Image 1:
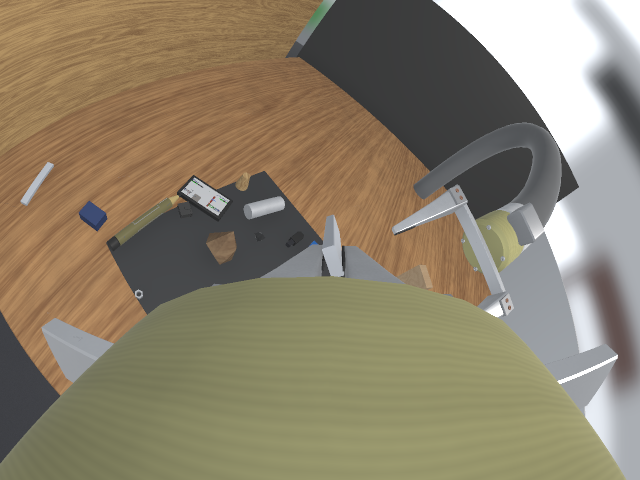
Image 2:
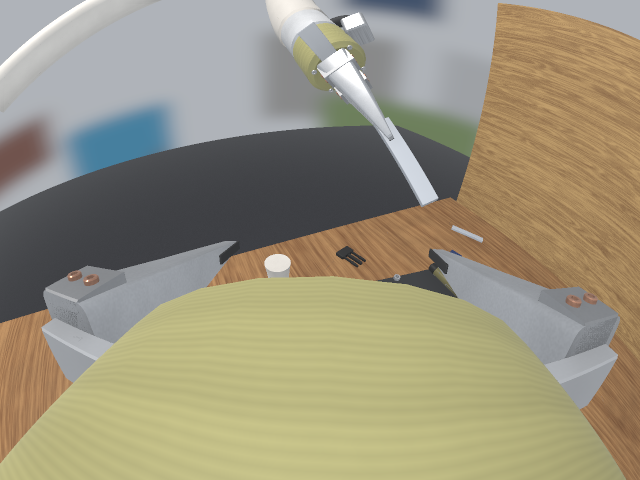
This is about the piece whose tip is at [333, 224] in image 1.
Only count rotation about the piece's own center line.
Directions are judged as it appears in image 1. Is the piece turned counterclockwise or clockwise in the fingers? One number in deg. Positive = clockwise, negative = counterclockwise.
-19.9
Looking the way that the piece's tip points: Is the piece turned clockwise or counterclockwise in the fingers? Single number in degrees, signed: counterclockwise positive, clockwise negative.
19.9
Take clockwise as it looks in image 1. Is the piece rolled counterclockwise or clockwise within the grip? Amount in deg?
Counterclockwise, 19.9°
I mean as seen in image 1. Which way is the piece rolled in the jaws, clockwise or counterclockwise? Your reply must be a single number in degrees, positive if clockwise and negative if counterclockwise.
-19.9
